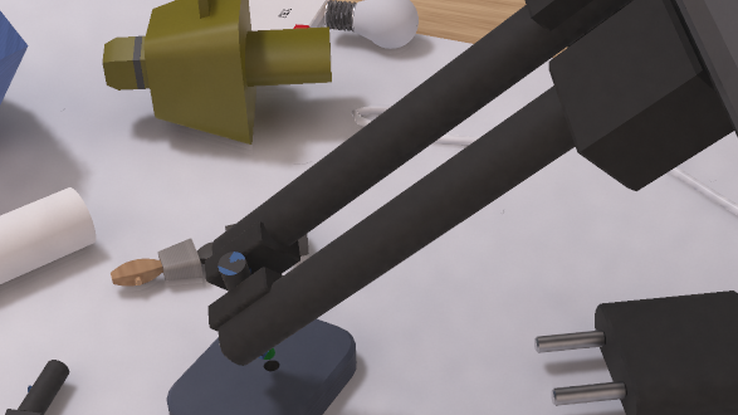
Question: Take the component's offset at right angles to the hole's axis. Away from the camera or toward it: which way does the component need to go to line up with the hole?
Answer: away

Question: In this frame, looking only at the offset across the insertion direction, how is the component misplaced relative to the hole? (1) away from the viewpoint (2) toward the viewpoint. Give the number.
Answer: 2

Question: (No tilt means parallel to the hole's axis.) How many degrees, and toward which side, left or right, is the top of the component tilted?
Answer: 8.0 degrees, left

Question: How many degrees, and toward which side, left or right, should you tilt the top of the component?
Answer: 8.0 degrees, right

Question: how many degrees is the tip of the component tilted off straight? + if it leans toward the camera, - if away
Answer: -16.0°

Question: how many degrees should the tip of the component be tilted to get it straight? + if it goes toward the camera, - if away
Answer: +16.0°
